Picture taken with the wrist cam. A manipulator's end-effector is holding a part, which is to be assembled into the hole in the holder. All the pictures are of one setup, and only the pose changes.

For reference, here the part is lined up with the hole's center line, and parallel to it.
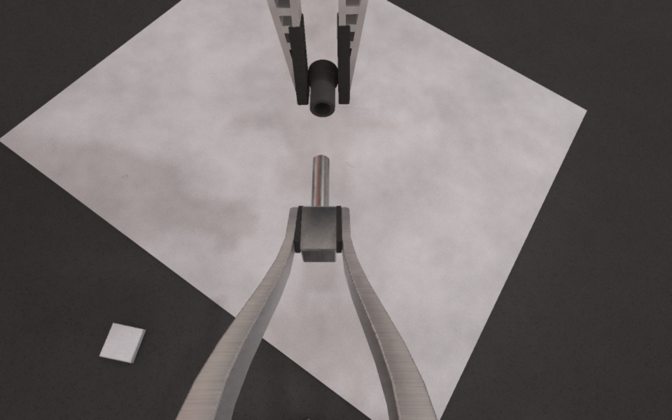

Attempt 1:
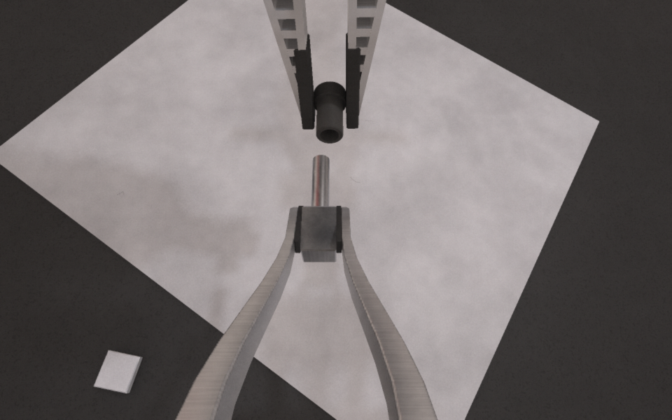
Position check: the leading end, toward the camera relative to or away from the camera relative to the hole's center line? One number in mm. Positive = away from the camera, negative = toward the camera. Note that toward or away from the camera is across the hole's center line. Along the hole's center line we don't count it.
3.2
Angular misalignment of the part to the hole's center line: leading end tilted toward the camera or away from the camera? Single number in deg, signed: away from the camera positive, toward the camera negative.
0.0

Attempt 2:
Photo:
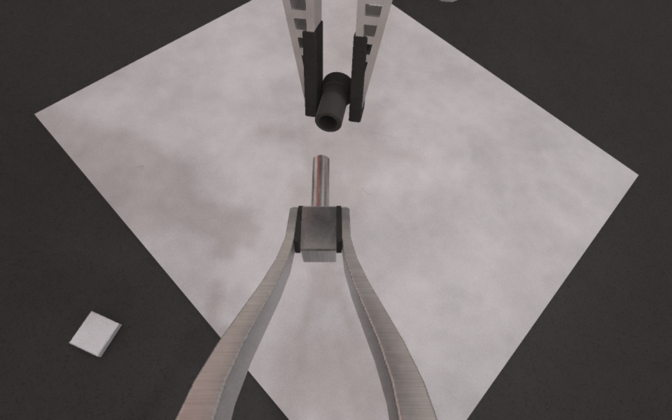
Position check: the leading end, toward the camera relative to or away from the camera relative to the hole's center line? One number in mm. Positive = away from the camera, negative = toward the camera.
7.4
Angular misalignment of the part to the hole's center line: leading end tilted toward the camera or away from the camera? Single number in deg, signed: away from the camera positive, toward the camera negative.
-2.0

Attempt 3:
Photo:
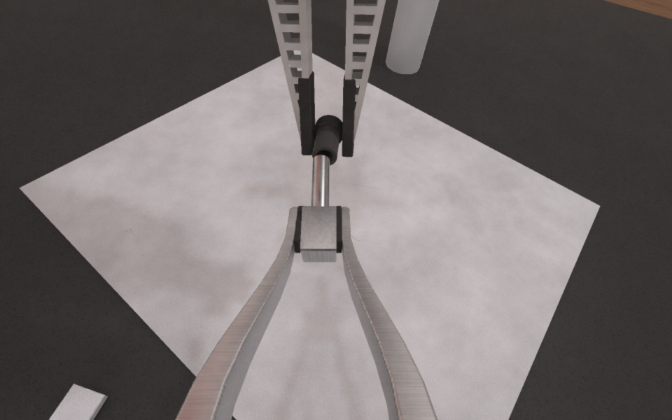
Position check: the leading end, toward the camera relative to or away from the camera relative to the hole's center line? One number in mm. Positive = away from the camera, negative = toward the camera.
-8.1
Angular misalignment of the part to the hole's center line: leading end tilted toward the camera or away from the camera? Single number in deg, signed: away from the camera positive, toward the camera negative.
-15.2

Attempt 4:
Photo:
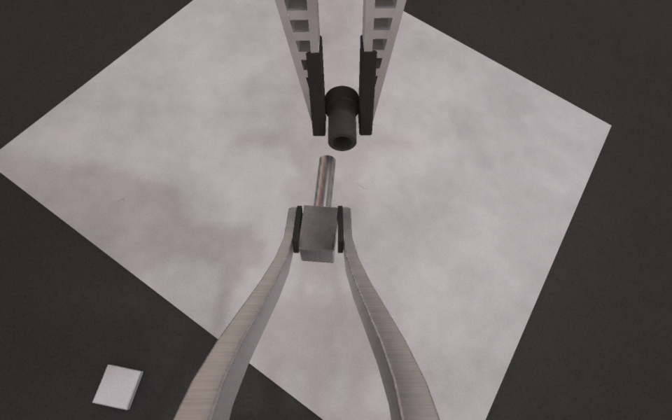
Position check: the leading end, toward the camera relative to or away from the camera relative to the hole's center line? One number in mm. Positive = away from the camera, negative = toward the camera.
8.3
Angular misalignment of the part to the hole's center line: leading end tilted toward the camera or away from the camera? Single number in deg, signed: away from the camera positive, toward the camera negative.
0.1

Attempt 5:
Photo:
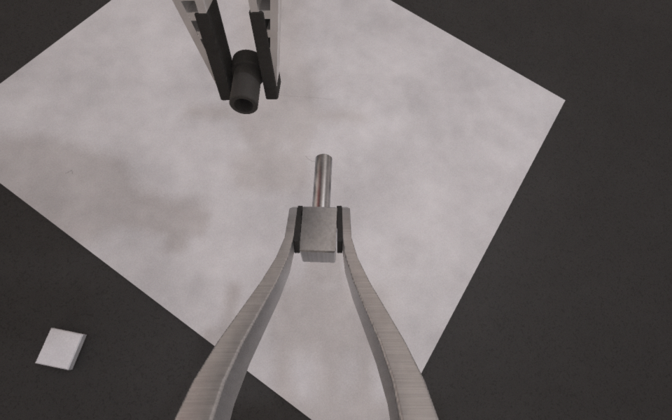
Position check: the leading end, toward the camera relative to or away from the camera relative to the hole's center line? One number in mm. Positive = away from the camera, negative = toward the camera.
4.7
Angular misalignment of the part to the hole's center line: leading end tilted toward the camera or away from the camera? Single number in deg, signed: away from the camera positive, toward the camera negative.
-0.4

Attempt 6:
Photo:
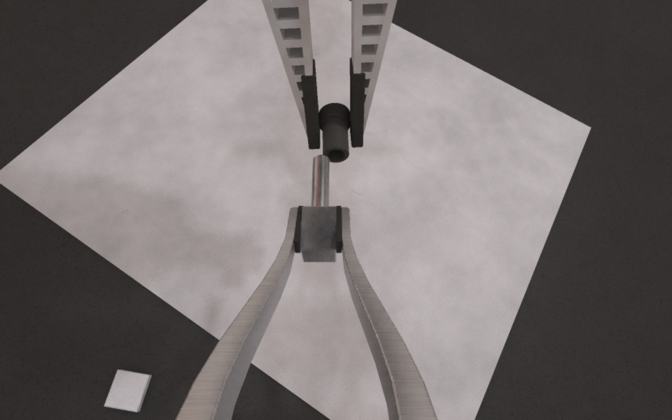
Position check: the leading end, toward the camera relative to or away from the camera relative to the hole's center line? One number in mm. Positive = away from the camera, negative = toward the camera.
-4.5
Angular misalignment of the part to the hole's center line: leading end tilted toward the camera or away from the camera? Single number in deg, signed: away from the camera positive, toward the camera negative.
-0.5

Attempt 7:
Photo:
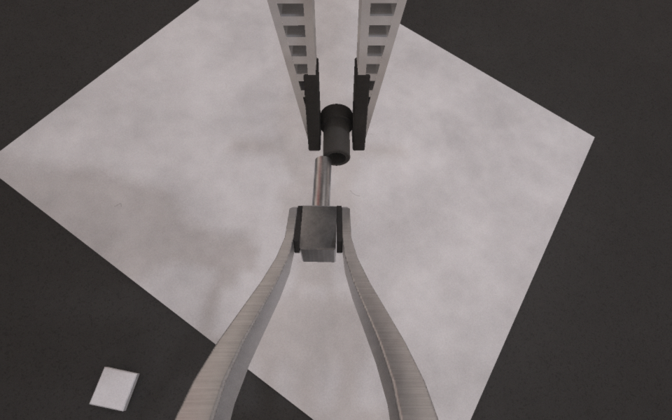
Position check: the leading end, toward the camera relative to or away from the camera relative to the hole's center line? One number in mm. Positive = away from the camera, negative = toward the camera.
-0.3
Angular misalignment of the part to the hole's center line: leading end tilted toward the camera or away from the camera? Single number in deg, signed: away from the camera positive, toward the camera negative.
1.7
